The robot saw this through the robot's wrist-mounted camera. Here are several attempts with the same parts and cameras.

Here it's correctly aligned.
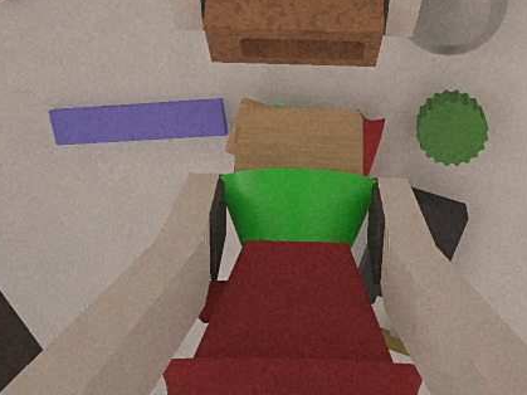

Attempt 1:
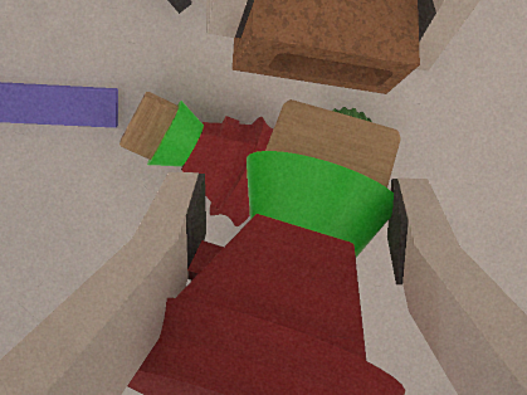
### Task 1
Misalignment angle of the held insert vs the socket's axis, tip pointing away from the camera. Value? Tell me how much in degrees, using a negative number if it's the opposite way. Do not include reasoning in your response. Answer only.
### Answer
11
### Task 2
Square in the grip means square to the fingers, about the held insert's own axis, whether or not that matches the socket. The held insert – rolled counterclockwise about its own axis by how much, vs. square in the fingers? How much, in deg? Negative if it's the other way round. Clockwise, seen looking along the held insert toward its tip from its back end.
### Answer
-1
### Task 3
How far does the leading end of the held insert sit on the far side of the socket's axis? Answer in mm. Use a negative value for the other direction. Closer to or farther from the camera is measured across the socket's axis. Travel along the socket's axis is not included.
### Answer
0.9
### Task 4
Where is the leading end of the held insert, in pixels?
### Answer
[341, 123]
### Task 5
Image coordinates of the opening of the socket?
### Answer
[331, 70]
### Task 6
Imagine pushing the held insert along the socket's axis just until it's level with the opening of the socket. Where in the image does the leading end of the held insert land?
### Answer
[342, 72]

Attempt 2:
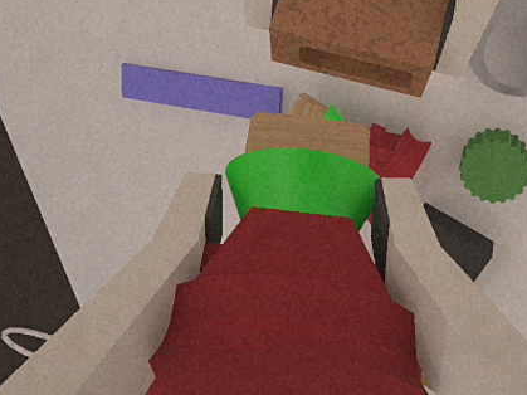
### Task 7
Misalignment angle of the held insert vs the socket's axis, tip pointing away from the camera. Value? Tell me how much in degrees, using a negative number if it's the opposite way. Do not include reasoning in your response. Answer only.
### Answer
25
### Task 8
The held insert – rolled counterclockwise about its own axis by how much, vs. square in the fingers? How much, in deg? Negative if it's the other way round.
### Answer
-4
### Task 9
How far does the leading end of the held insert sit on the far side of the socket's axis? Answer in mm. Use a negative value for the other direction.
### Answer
-3.3
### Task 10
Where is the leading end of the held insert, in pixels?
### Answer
[309, 129]
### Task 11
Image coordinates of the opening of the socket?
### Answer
[355, 67]
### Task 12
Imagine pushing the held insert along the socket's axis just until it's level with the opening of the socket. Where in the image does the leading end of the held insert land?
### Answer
[330, 55]

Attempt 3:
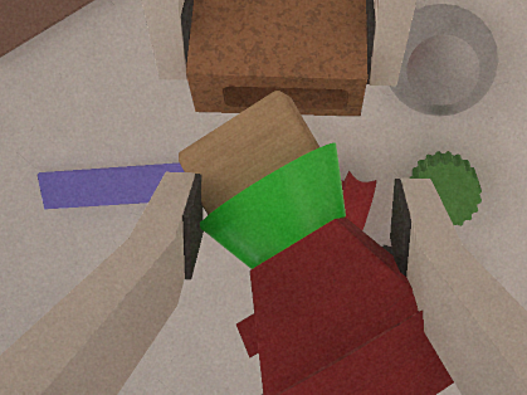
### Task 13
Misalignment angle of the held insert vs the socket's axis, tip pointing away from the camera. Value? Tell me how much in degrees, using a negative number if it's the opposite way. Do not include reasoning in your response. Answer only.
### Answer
-10
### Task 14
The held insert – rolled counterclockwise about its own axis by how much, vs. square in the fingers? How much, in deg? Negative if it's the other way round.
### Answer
16
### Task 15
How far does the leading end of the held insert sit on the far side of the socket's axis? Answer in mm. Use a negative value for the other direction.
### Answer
-3.6
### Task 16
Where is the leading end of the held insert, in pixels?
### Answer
[232, 124]
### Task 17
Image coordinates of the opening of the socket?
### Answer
[285, 98]
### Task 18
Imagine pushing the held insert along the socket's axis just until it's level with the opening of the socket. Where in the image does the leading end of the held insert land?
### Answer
[235, 88]

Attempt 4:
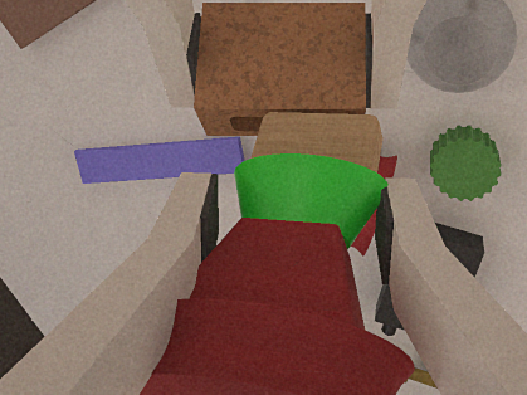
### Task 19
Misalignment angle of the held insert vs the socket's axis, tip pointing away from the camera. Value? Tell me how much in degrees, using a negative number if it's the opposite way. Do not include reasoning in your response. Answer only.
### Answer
15
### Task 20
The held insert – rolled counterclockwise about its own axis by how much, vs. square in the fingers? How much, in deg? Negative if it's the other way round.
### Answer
14
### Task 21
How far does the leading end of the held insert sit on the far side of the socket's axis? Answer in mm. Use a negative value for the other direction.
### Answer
-8.7
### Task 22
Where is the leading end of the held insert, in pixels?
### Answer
[323, 124]
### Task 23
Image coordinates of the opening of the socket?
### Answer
[290, 124]
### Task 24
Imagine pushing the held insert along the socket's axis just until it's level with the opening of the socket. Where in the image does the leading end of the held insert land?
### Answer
[323, 112]
